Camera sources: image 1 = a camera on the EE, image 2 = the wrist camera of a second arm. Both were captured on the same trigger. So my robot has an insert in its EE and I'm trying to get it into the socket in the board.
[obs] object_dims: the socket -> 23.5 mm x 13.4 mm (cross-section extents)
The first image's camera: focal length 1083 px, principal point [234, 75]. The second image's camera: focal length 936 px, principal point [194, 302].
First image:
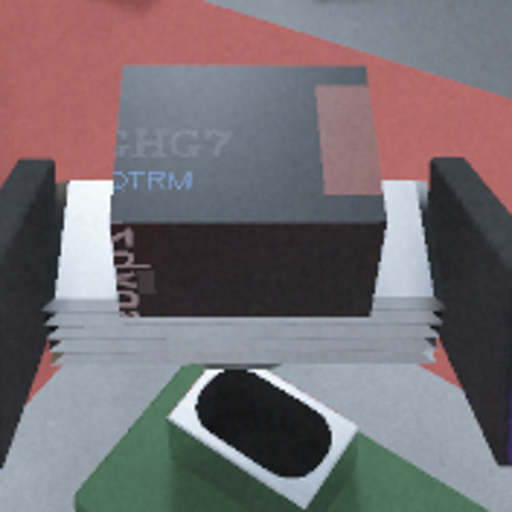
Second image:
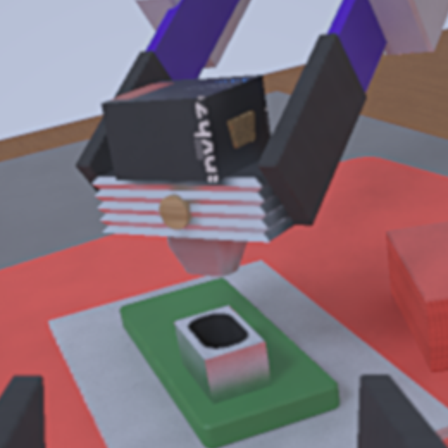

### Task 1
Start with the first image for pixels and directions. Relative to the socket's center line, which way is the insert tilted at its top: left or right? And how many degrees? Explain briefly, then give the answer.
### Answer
Lower end at [240, 346]
30 mm back along its center line: [244, 226]
If it were straight, that would be at [237, 220]
The difference has a component of 6.6 px right
At about 7.49 px/mm, that's 6.6 / 7.49 = 0.9 mm
Its top leans asin(0.9 / 30) = 2° that way, so its lower end points left
So: 2° right
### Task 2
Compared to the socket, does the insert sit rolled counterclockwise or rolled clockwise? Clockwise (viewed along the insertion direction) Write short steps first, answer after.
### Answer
Across its lower end, its midline runs from [193, 346] to [288, 345]
Matched to the socket, that would run from [202, 321] to [280, 371]
So it's rolled about 36° counterclockwise
So: Counterclockwise
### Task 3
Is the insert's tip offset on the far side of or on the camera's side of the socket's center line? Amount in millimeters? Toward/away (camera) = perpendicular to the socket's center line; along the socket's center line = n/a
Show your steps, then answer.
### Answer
The first image: lower end at [240, 346], socket at [262, 421]
The second image: lower end at [212, 270], socket at [217, 330]
Let g be the gap along the axis, d the offset away from the first image's camera, and s the offset to the right in the first image
s ≈ -3.3 mm
In the first image it looks 10.9 mm out along the axis: 0.49 g + 0.87 d + 0.02 s = 10.9
In the second image it looks 15.8 mm out along the axis: 0.9 g - 0.33 d + 0.27 s = 15.8
Solving: g = 19.2 mm, d = 1.8 mm
So: 1.8 mm to the far side
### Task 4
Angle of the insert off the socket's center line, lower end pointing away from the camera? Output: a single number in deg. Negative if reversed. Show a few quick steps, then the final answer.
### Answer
If it were straight, the insert would be seen about 33° from end-on
It's seen about 31° from end-on
Its top leans 33 - 31 = 2° towards the camera, so its lower end points away from the camera
So: +2
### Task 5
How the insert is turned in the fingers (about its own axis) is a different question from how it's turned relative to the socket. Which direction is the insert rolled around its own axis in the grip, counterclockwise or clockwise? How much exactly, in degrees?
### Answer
0°
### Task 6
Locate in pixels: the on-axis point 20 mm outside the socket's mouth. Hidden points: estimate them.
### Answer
[262, 352]
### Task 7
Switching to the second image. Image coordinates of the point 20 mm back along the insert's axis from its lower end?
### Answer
[200, 197]
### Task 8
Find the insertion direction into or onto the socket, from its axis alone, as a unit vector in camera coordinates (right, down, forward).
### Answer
[0.17, 0.90, 0.40]
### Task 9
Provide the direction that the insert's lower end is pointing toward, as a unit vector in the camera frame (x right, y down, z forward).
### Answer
[0.17, 0.92, 0.36]
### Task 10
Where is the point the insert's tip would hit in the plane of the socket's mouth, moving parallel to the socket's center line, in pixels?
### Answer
[223, 334]
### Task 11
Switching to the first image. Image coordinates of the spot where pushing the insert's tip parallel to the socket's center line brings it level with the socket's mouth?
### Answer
[242, 411]
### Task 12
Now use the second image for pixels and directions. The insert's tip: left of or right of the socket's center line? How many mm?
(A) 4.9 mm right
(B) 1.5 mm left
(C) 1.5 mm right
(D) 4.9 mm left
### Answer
C
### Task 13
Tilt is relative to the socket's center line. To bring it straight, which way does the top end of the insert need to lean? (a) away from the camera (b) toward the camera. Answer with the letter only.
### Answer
b
